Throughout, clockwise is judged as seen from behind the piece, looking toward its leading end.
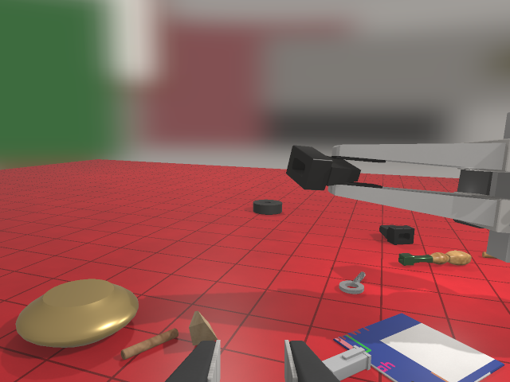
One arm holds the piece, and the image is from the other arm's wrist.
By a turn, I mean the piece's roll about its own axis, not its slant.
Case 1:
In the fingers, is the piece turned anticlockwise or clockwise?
Anticlockwise
